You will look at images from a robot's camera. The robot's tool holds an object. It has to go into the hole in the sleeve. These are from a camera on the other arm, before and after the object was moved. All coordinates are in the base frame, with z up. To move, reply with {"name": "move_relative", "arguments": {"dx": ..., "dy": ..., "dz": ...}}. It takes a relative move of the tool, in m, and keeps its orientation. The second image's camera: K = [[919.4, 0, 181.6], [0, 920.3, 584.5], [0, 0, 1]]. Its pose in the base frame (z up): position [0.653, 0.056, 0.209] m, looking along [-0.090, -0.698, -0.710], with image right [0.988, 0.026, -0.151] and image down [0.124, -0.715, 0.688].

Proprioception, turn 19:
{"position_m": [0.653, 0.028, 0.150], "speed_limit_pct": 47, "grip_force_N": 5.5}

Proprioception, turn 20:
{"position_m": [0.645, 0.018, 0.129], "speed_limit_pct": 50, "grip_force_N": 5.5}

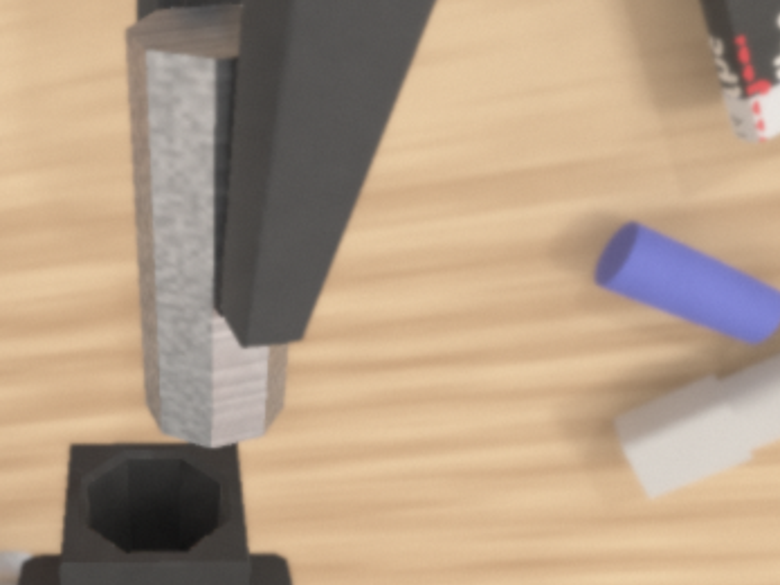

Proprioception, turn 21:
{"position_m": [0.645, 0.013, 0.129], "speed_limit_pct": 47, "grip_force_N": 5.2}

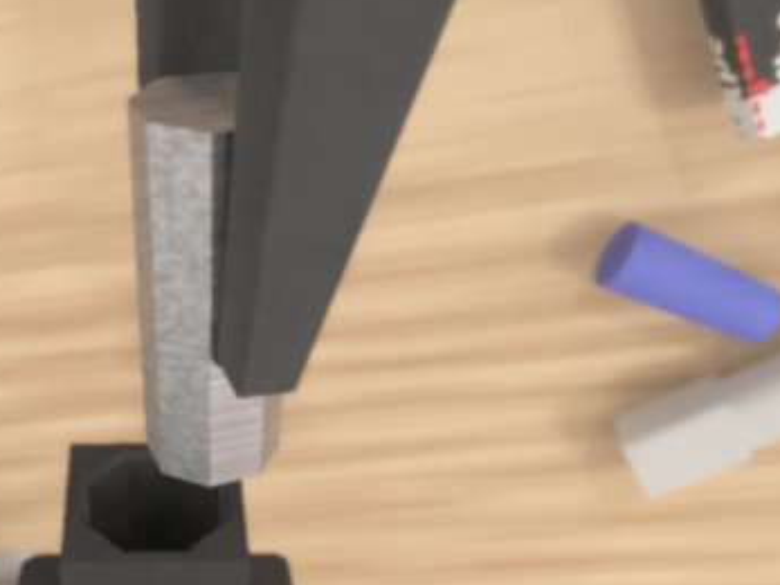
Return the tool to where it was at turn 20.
{"name": "move_relative", "arguments": {"dx": 0.000, "dy": 0.005, "dz": 0.000}}
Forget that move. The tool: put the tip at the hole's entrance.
{"name": "move_relative", "arguments": {"dx": -0.006, "dy": -0.007, "dz": 0.002}}
